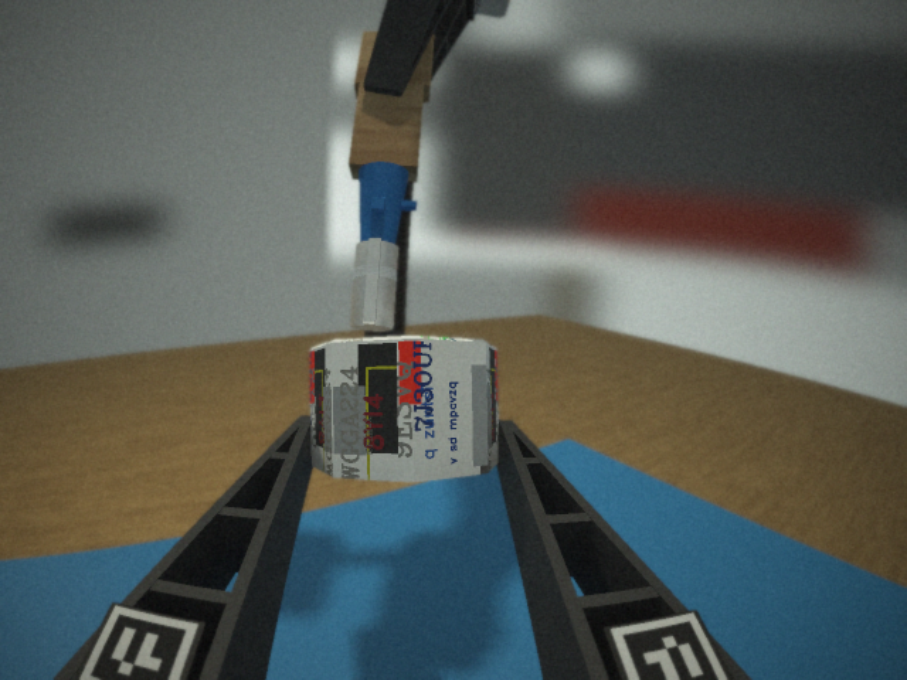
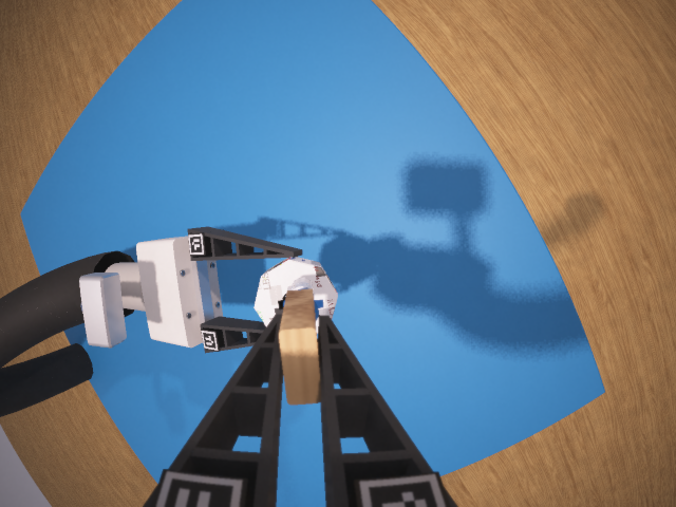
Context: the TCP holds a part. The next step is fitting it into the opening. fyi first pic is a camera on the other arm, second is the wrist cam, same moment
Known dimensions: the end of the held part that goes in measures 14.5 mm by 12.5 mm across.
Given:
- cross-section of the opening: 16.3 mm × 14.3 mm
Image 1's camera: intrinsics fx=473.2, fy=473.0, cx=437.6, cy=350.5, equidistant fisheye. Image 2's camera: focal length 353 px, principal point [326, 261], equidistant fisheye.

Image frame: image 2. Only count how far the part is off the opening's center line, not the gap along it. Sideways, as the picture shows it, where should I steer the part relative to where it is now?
Further left
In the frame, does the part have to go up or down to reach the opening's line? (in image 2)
It has to go down in the frame.
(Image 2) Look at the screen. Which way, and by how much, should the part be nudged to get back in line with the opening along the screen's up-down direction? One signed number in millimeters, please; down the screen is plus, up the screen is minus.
+10 mm
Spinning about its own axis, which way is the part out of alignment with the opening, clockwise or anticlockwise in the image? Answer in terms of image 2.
It's out clockwise.
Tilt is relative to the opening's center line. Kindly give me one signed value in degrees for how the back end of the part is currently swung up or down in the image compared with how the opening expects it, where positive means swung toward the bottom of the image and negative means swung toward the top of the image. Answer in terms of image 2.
+4°
